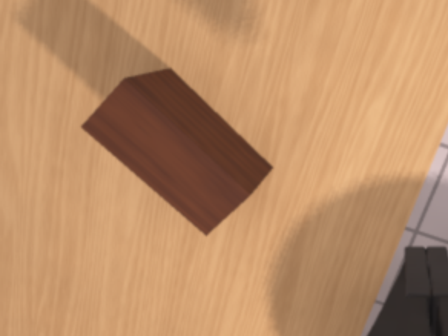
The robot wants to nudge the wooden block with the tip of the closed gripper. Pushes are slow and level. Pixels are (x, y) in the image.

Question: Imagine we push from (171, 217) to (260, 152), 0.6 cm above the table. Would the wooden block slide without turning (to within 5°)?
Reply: No.
